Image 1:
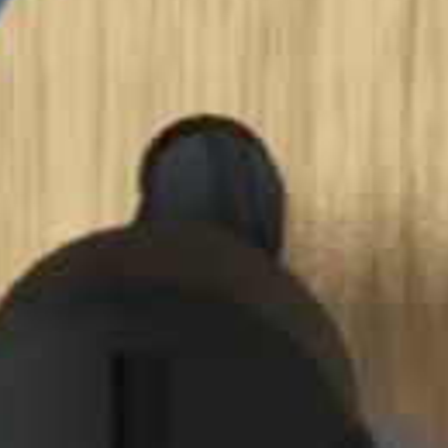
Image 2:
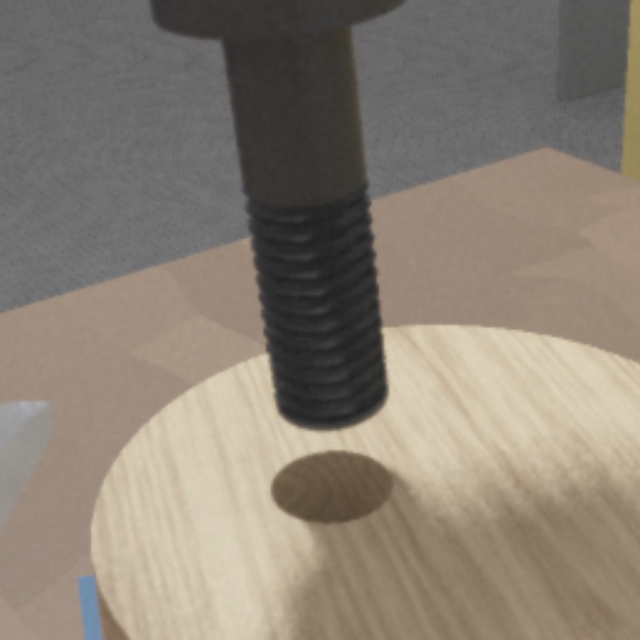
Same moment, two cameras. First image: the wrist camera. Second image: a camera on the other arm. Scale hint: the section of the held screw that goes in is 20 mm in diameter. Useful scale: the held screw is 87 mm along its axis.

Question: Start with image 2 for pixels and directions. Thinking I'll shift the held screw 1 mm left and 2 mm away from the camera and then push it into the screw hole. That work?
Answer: No. That move goes the wrong way. Swing the held screw's rear end 4° right and 2° away from the camera, pivoting on its leading end. Move the held screw 1 mm left and 2 mm toward the camera. Then push it straight in.
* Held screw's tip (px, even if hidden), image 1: (215,196)
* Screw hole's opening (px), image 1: (207,181)
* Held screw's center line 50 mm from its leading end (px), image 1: (181,330)
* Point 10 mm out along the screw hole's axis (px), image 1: (207,200)
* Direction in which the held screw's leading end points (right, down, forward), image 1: [0.12, -0.26, 0.96]
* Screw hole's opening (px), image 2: (332,485)
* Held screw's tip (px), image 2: (332,399)
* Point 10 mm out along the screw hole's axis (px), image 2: (330,435)
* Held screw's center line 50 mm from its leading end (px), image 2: (298,125)
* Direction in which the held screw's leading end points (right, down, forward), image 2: [0.07, 0.91, 0.40]
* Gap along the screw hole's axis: 15 mm
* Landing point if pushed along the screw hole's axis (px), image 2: (335,477)
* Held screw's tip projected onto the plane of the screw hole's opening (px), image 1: (215,168)
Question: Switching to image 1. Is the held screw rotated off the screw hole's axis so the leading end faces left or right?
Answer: Right
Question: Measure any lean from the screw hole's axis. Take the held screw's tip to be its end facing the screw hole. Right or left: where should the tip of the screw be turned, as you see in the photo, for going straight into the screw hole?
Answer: left
